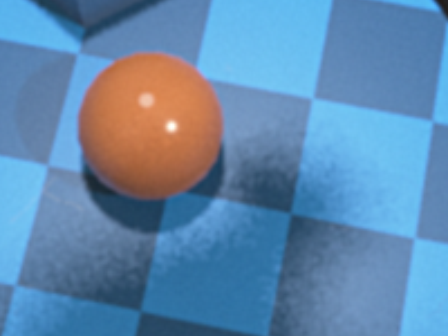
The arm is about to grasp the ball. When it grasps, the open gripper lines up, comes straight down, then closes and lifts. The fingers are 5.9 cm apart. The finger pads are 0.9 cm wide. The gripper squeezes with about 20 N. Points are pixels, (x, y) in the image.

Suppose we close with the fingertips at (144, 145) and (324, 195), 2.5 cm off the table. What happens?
A finger hits the ball on the way in.
